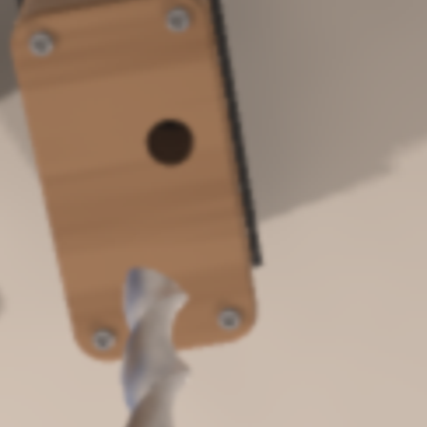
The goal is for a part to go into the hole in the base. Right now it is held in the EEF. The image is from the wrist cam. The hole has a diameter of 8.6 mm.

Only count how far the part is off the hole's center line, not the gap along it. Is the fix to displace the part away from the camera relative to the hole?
Yes

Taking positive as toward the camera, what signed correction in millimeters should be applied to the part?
-3.6 mm
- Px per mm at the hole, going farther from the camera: 5.5
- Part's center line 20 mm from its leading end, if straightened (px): [155, 349]
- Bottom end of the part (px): [155, 286]

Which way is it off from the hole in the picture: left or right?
Left
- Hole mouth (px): [170, 142]
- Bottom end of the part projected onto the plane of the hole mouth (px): [156, 122]
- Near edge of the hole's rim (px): [170, 118]
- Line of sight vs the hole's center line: 17°
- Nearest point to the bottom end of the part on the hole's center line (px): [174, 311]
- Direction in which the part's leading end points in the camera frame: [-0.01, -0.45, 0.89]
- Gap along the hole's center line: 75.1 mm
